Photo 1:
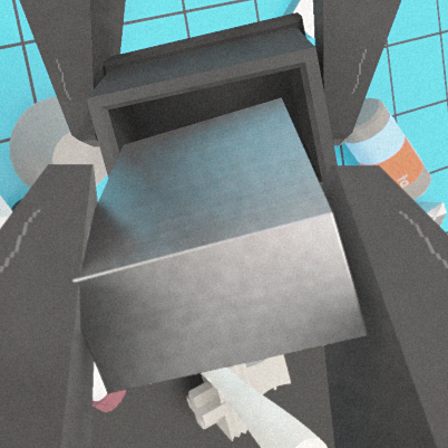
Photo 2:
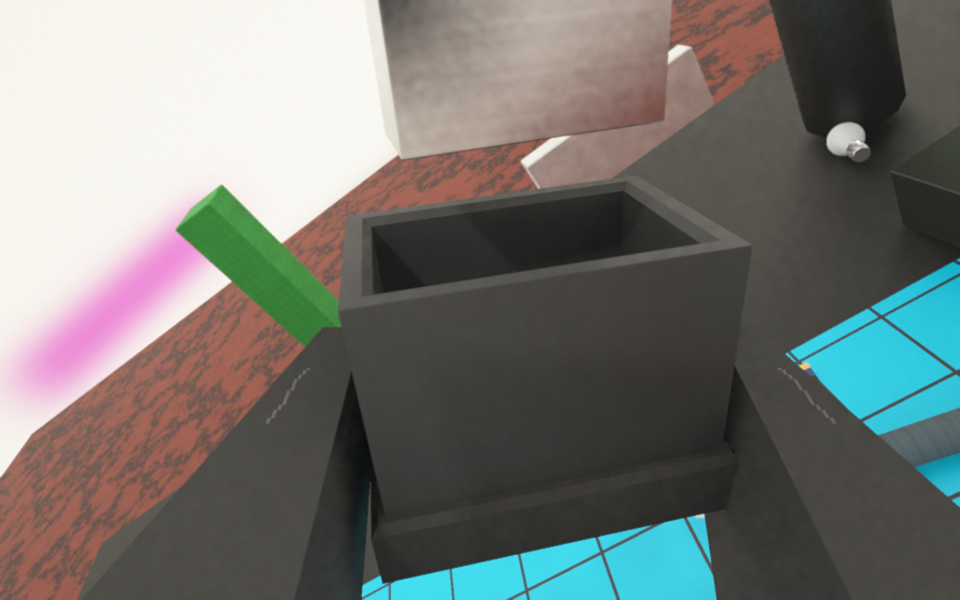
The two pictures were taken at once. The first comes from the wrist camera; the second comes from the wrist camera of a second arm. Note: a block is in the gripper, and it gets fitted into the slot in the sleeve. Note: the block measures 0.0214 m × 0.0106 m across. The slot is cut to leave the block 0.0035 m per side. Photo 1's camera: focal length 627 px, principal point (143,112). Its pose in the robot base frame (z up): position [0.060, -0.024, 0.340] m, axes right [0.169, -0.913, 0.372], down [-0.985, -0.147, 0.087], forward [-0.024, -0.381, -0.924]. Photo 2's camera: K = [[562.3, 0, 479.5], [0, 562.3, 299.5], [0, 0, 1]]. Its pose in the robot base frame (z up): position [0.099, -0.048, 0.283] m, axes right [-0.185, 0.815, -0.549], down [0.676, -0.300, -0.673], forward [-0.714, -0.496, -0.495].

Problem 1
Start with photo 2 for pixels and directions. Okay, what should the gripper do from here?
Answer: Twist the block 5 degrees clockwise, as seen from its back end. Then slide it straight in.

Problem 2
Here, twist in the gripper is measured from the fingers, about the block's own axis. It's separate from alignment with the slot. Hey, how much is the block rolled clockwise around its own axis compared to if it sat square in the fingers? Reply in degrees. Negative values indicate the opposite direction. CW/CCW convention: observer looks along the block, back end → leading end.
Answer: -19

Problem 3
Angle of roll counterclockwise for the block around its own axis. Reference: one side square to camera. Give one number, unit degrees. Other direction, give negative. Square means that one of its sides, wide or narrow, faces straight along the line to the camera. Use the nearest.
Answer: 18
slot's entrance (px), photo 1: (214,147)
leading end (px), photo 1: (212,158)
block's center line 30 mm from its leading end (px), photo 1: (212,275)
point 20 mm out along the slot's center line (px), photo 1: (215,201)
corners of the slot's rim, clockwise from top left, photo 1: (106,111), (300,68), (323,183), (136,219)
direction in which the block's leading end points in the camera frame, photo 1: [0.11, -0.26, 0.96]
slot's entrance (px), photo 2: (519,228)
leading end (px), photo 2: (517,129)
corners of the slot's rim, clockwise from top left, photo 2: (369,219), (623,183), (707,238), (371,290)
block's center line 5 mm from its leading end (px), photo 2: (514,65)
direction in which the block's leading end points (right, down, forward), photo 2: [0.09, 0.88, 0.46]
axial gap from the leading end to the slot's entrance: 9 mm
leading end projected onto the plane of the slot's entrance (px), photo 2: (523,233)
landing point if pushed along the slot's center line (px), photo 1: (212,137)

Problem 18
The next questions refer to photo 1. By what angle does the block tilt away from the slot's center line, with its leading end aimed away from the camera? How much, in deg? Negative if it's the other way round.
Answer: 0

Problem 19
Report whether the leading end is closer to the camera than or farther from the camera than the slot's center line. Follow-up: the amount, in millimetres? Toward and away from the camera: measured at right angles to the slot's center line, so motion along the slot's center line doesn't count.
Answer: closer, 2 mm

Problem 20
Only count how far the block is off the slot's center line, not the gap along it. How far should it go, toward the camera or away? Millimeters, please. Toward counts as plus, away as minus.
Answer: -2 mm
